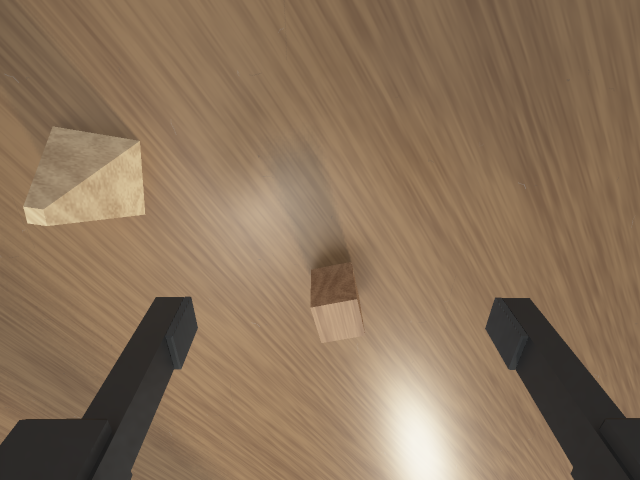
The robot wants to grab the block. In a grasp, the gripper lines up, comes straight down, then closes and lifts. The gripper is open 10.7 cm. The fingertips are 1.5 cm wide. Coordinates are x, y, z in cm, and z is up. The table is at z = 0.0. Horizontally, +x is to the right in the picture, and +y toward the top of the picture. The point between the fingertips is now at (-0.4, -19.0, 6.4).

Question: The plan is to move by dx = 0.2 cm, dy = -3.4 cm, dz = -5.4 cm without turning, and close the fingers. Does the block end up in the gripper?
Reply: Yes

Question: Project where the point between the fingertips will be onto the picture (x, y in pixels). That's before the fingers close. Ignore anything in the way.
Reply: (338, 292)

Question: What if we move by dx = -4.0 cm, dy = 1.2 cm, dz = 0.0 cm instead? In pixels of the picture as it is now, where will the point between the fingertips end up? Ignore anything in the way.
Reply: (229, 285)
